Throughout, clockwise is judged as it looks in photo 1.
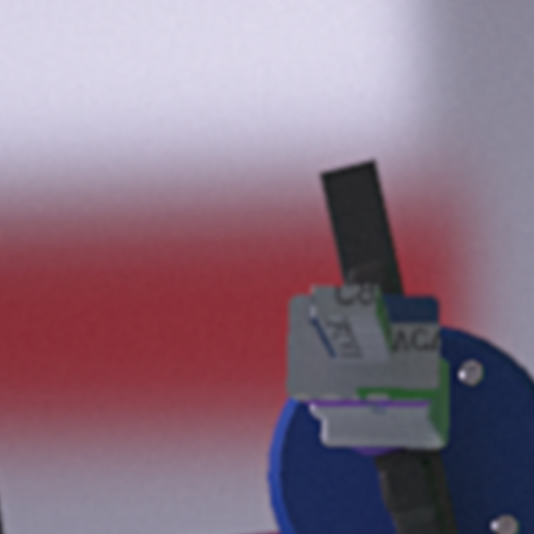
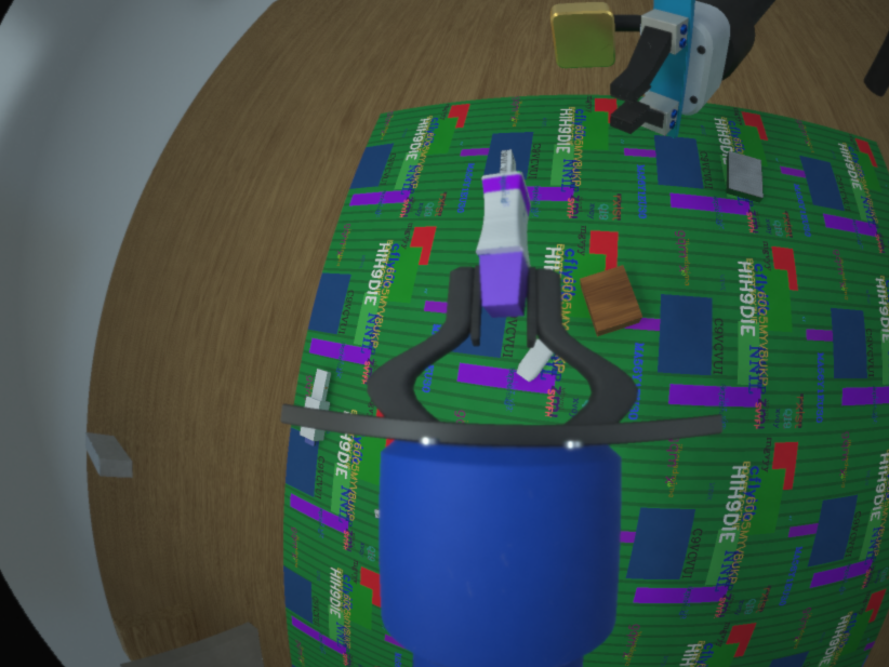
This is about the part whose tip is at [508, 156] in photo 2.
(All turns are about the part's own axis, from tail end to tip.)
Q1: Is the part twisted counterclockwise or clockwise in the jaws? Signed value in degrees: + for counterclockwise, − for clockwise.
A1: -14
